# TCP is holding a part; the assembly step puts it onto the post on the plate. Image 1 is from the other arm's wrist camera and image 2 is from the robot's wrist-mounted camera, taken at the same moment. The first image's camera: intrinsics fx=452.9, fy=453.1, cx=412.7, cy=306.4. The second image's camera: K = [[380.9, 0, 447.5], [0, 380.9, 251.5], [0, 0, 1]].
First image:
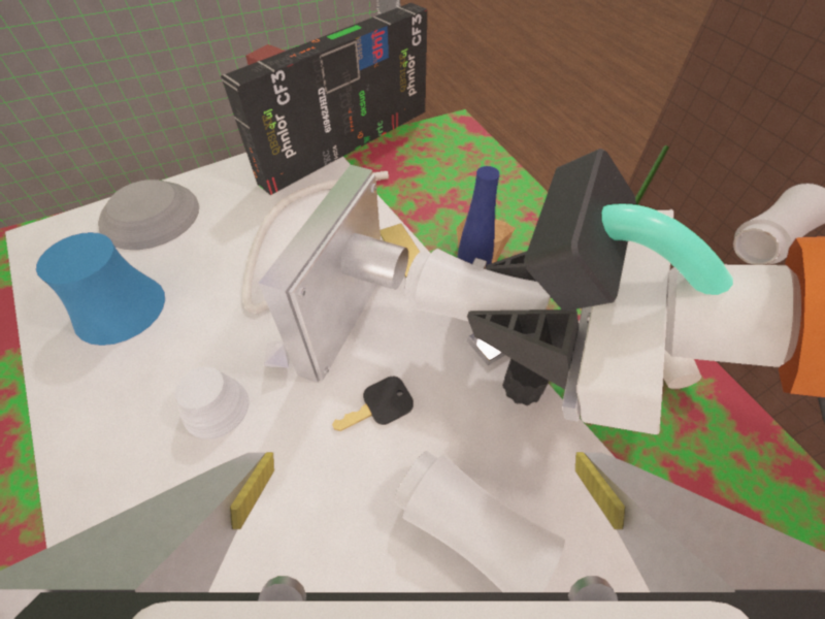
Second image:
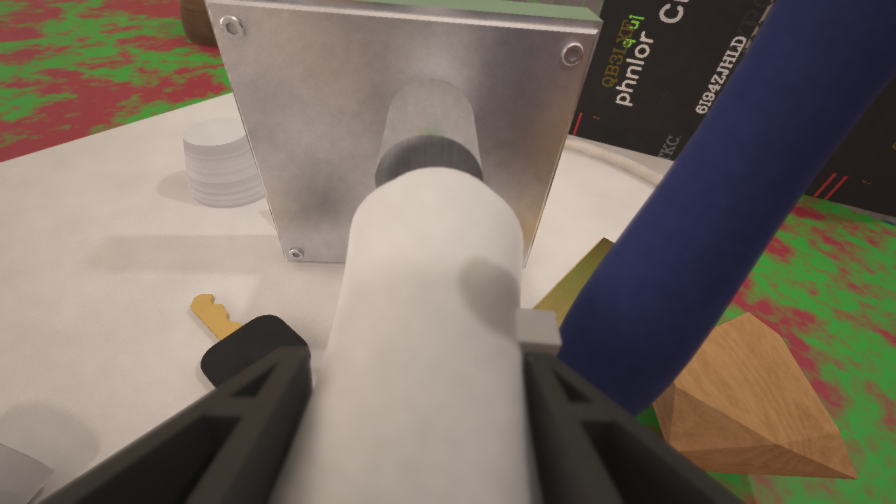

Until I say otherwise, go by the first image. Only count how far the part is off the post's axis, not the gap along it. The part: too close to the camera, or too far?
Too far

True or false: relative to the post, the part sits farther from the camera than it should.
True

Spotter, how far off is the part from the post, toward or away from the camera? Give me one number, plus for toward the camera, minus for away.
-6 mm

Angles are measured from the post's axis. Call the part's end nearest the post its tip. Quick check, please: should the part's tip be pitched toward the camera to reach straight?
Yes

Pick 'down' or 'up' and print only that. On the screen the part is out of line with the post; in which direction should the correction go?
up

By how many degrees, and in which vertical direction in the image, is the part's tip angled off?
2° up

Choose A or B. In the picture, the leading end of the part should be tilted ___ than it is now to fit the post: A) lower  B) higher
A
